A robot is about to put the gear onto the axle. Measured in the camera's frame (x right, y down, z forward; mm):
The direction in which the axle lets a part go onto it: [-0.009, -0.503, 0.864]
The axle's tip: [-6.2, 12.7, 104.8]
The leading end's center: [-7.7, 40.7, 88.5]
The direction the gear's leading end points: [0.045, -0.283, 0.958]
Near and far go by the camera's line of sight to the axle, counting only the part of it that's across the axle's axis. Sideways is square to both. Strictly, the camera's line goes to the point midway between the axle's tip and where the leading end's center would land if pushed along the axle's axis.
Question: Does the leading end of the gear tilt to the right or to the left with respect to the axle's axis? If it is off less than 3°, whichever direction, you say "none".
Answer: right
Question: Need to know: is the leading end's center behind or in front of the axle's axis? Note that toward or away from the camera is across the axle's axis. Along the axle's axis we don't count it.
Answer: behind
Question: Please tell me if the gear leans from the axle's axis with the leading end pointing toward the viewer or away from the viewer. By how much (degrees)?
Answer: 13.4° away
